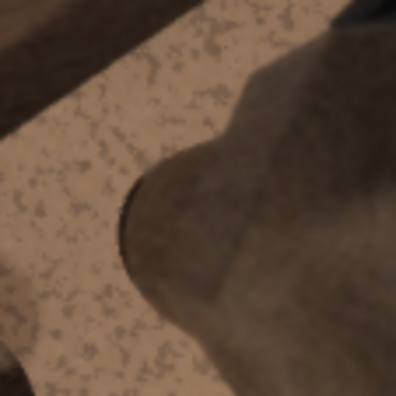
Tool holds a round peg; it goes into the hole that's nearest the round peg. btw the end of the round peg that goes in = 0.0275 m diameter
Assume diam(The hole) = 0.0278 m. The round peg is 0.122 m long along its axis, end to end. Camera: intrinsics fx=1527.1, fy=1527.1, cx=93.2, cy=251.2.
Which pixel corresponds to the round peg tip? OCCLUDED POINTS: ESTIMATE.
(220, 239)
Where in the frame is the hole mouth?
(204, 234)
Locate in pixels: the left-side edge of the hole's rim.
(117, 234)
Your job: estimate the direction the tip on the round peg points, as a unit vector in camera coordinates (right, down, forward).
[-0.06, -0.03, 1.00]
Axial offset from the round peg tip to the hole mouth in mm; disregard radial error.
Unclear when looking along the axis: roughly 14 to 40 mm. A side view would help.
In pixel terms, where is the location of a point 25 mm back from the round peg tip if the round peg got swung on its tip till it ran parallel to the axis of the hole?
(232, 245)
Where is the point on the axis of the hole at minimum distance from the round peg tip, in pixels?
(213, 239)
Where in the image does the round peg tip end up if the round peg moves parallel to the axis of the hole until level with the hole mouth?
(211, 234)
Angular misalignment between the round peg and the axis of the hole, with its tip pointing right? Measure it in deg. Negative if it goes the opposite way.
-5
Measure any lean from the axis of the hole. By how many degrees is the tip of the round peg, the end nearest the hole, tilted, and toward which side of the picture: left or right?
5° to the left
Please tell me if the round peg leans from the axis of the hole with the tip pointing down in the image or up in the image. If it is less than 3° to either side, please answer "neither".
neither
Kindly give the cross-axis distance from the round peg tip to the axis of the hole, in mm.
1
